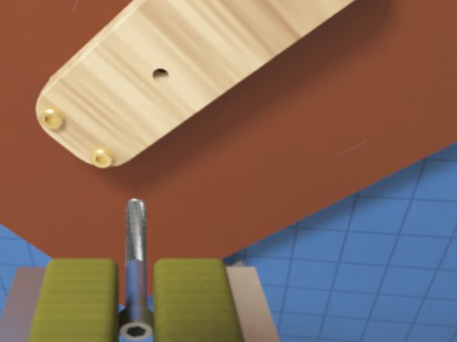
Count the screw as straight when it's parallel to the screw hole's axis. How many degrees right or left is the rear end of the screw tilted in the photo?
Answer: 8° right.
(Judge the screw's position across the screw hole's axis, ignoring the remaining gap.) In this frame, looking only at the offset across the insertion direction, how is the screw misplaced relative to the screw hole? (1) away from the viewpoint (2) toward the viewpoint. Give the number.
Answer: 2
